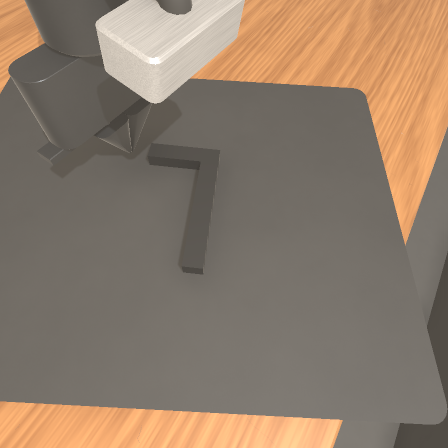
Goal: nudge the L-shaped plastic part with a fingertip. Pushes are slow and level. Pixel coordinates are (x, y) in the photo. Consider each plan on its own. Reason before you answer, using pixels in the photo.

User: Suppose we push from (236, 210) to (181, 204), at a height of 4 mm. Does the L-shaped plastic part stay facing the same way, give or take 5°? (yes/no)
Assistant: Center of mass: (194, 190)
Looking along the push, its line passes 13 mm left of the center of mass.
Pushing on the left turns it clockwise.
Answer: no

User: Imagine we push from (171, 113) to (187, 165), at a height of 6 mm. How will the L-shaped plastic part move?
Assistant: Center of mass: (194, 190)
The line of the push goes through the center of mass.
That leaves almost no lever to turn it.
Answer: It slides along with almost no turn.

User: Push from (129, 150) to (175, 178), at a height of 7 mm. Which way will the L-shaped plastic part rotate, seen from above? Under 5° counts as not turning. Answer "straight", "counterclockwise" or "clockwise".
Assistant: Center of mass: (194, 190)
Looking along the push, its line passes 1 mm right of the center of mass.
That leaves almost no lever to turn it.
Answer: straight
